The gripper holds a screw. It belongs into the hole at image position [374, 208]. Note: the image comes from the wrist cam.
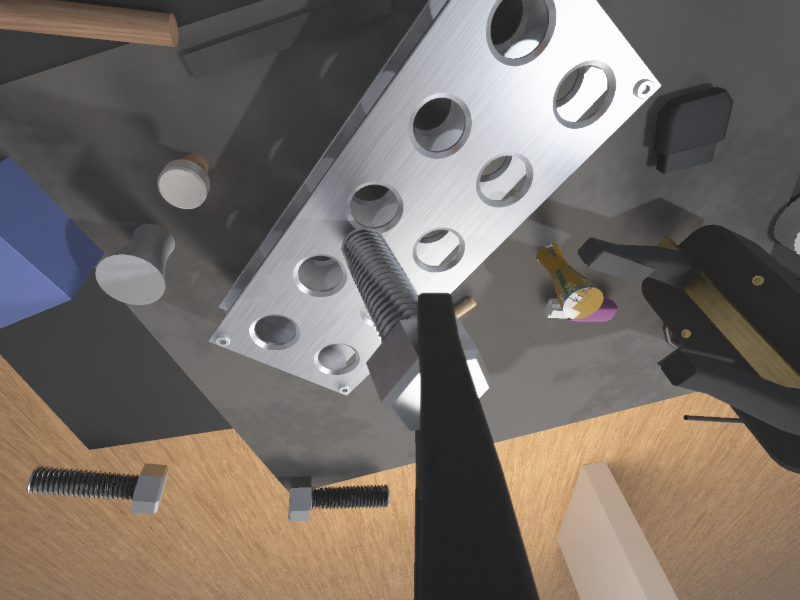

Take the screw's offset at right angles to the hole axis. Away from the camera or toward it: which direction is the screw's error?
Away from the camera.
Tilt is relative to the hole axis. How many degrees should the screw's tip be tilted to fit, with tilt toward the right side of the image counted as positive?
12°
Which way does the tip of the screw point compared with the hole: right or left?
Left
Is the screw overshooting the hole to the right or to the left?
left
